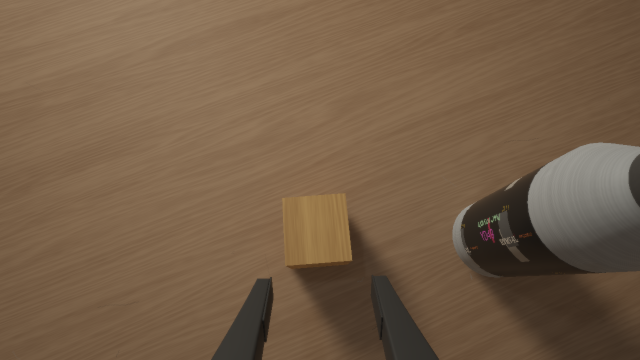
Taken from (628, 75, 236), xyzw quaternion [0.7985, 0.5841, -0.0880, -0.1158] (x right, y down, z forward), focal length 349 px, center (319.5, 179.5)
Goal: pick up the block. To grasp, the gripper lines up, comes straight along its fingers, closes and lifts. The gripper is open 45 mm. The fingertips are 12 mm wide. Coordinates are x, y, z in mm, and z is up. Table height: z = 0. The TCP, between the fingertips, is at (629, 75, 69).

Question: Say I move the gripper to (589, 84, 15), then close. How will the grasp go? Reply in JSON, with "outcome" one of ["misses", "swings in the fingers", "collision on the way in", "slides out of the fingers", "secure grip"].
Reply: {"outcome": "secure grip"}

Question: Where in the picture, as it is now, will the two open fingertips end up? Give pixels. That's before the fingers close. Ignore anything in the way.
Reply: (280, 220) and (350, 218)

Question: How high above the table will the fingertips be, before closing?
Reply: 15 mm
